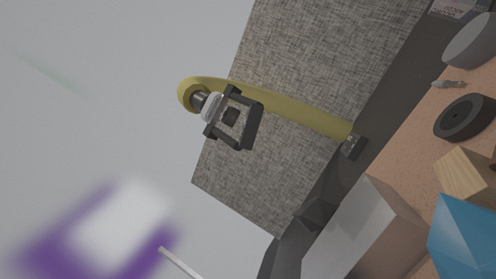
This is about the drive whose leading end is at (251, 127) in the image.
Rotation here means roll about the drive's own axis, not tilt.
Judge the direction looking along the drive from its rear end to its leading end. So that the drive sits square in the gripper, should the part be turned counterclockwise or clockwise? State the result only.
counterclockwise
